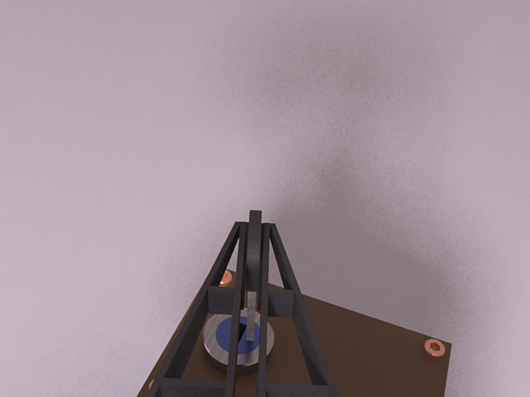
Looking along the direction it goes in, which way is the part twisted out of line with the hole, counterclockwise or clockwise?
It's twisted 18° counterclockwise out of line.

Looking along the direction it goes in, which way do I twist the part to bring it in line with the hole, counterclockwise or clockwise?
Twist it 18° clockwise.

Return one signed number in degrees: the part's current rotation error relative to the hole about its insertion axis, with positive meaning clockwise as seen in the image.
-18

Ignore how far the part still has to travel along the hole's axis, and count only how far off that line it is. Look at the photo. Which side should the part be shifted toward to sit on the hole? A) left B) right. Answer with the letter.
A

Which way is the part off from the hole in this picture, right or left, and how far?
Right, 3.6 mm

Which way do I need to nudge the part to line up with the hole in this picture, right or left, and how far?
Left, 3.6 mm

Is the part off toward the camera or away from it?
toward

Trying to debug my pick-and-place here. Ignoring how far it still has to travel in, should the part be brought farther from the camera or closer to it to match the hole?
Farther

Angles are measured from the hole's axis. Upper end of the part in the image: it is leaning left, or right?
left

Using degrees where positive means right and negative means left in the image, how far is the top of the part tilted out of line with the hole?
-3°
